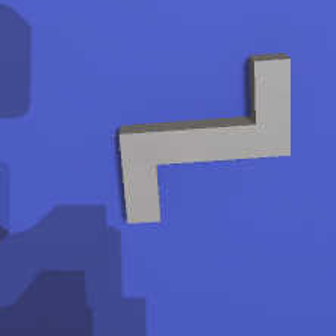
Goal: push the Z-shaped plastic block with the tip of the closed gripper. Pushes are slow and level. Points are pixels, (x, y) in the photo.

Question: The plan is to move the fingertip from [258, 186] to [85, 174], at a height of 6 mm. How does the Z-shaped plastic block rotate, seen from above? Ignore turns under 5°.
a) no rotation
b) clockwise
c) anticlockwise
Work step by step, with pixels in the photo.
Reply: In the photo, it goes mostly left.
The center of mass is at [204, 140].
The push's line passes below the center of mass.
Pushing left, below the center of mass, turns it clockwise.
Answer: b
